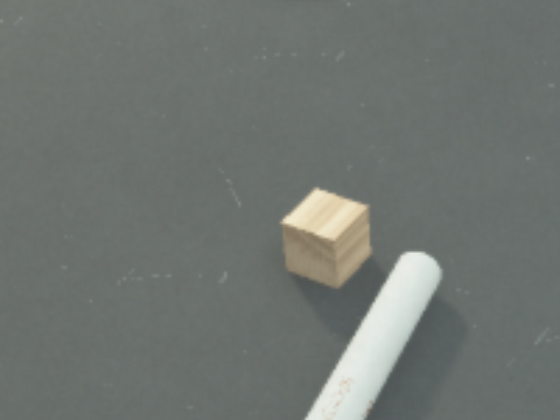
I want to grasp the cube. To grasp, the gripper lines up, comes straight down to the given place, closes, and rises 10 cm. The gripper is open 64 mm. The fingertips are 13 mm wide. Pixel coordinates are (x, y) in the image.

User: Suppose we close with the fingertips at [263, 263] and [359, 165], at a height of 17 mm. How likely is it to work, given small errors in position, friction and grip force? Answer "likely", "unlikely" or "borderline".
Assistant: likely
